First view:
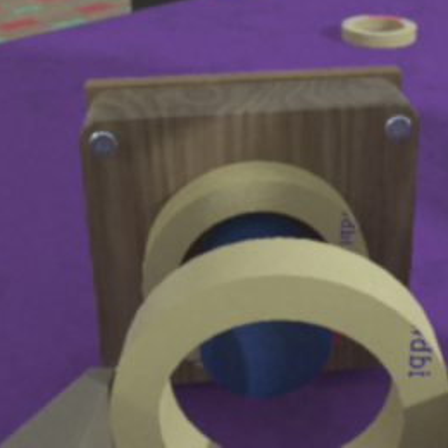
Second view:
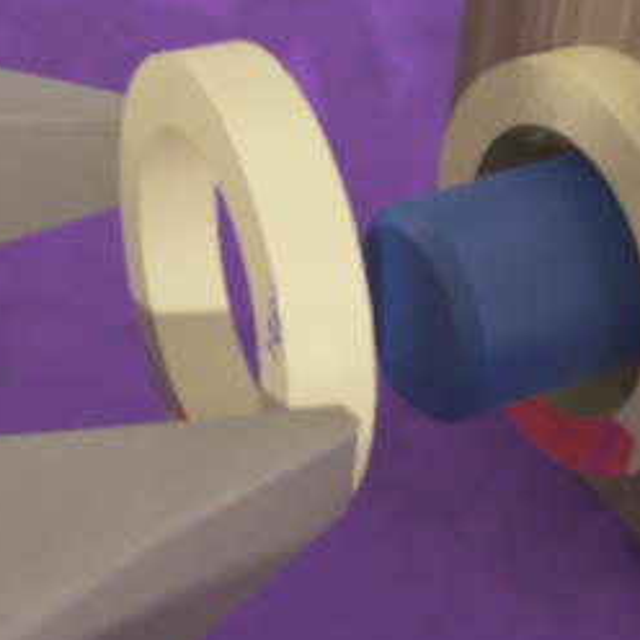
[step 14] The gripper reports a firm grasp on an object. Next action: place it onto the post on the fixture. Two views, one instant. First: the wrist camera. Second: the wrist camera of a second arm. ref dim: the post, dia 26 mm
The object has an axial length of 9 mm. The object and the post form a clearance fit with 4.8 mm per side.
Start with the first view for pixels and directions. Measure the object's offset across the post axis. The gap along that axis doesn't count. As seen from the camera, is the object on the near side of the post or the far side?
near
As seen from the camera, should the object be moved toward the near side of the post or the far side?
far
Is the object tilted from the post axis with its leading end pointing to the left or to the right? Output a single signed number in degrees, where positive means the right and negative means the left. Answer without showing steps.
6
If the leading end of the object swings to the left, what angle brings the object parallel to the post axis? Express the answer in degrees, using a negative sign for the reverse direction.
6
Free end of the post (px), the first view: (267, 351)
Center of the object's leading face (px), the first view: (280, 374)
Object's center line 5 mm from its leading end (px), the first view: (280, 400)
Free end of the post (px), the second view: (405, 319)
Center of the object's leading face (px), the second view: (275, 281)
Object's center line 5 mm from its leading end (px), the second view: (231, 290)
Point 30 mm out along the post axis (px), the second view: (166, 393)
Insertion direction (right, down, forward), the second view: [0.88, -0.28, 0.38]
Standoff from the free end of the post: 18 mm
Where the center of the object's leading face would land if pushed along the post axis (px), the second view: (418, 239)
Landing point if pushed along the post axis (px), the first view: (268, 300)
